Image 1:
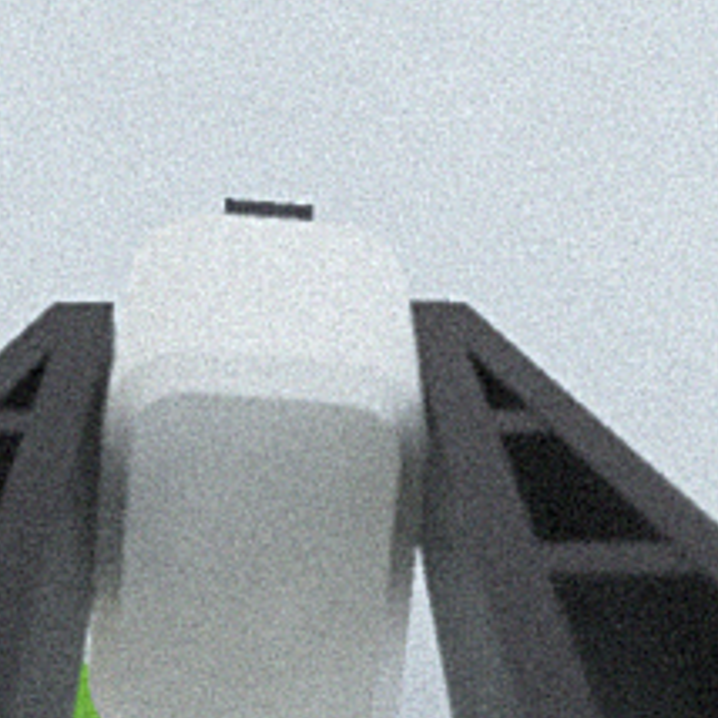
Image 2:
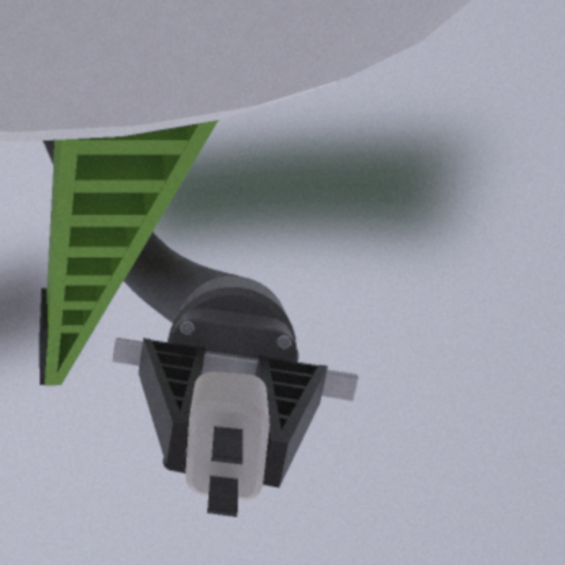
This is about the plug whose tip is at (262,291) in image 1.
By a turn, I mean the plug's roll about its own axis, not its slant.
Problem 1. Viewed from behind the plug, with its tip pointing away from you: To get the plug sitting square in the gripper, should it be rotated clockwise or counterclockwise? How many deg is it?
5° counterclockwise
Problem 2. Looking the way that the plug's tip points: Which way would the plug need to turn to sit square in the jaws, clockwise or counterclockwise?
counterclockwise
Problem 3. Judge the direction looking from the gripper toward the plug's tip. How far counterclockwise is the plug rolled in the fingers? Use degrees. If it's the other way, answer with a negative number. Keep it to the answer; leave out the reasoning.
-5
